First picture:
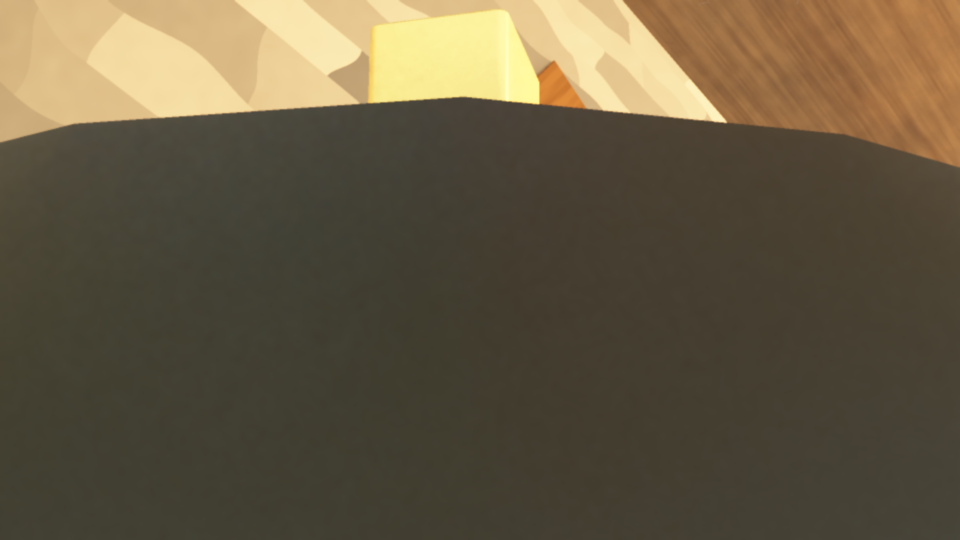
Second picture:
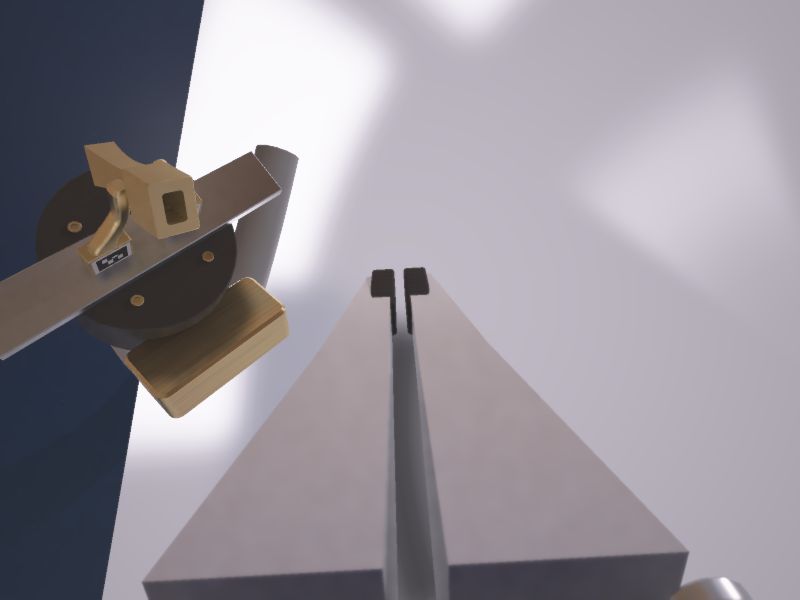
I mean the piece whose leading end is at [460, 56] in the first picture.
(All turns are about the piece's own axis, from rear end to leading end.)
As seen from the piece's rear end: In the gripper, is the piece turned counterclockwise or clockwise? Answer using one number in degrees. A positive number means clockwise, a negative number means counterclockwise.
-16
